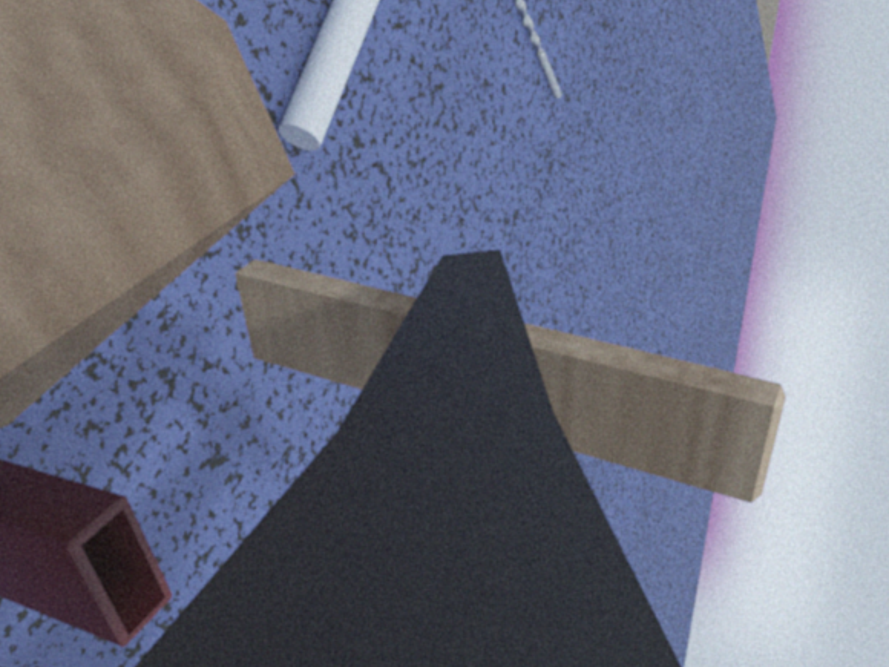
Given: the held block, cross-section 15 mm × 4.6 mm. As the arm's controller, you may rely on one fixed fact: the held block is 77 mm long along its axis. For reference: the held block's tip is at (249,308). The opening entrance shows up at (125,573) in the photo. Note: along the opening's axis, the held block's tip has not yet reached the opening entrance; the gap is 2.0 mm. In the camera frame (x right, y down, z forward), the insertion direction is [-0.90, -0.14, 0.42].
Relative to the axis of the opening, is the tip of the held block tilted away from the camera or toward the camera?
Toward
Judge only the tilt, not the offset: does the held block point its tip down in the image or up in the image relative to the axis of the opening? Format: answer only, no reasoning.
Up
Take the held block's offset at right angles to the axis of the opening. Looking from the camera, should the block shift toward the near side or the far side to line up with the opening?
Near side
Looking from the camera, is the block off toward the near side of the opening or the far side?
Far side
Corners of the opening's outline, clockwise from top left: (80,545), (123,508), (165,597), (128,635)
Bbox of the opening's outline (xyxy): [80, 508, 165, 635]
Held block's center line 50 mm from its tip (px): (559,390)
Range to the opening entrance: 12.5 cm
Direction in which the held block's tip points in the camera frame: [-0.91, -0.23, 0.36]
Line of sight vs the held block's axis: 53°
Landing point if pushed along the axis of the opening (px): (239,307)
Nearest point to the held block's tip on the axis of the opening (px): (136,577)
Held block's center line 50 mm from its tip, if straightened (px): (557,354)
